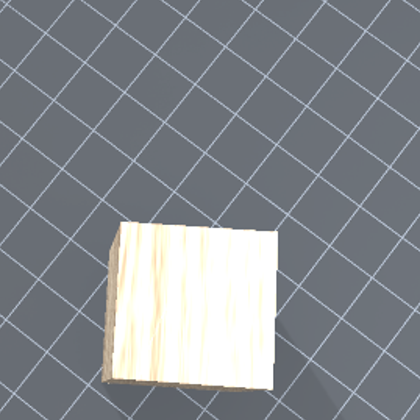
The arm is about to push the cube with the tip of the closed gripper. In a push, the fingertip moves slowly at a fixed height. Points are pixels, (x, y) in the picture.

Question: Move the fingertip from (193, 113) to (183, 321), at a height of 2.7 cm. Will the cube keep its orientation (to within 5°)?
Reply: Yes.
